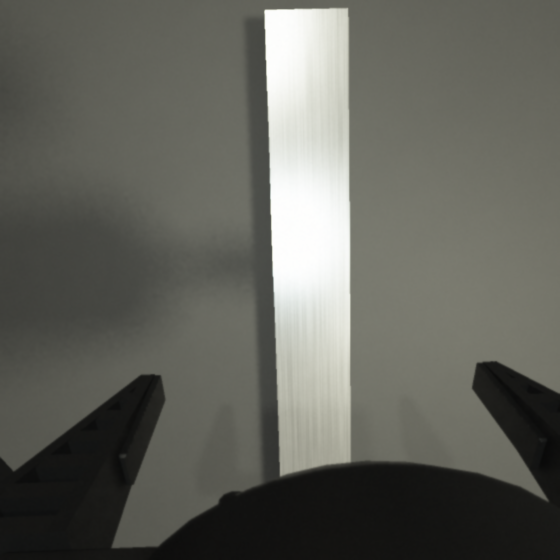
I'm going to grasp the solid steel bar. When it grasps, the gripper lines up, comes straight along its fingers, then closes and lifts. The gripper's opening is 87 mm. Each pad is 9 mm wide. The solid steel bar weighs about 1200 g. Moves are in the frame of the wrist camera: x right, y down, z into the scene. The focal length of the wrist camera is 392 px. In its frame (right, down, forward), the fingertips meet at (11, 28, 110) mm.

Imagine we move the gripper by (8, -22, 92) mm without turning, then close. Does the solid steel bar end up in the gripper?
Yes

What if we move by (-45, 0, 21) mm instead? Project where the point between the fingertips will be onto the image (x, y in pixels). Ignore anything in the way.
(178, 364)

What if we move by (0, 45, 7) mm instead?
(316, 526)

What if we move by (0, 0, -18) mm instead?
(326, 400)

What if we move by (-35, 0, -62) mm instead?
(87, 510)
